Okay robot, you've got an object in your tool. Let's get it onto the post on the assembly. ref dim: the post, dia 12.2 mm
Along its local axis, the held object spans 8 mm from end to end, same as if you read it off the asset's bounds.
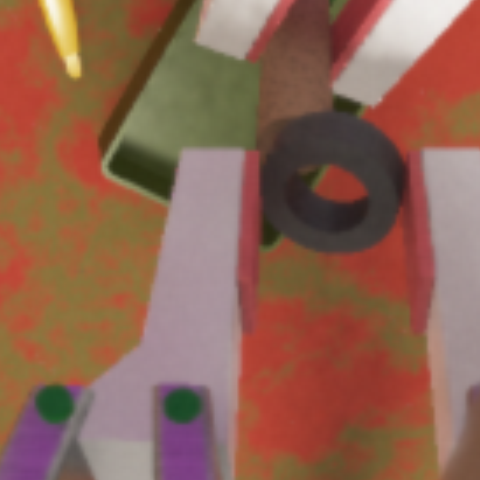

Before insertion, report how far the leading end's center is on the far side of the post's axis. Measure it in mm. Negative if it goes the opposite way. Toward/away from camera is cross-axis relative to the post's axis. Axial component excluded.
0.1

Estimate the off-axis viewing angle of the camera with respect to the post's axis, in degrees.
43°

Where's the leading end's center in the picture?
(337,168)

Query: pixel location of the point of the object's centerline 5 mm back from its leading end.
(330,188)

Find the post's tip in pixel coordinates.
(294,146)

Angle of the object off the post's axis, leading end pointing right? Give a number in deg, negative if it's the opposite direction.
13

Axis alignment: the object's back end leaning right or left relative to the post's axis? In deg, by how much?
left, 13°

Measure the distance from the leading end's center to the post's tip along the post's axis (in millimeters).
4.9 mm

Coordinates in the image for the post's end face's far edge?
(295,174)

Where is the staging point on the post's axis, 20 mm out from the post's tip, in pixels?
(292,243)

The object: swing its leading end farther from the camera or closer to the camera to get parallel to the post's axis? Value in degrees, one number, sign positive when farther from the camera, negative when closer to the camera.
-8

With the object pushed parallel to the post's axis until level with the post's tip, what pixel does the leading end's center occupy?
(336,146)
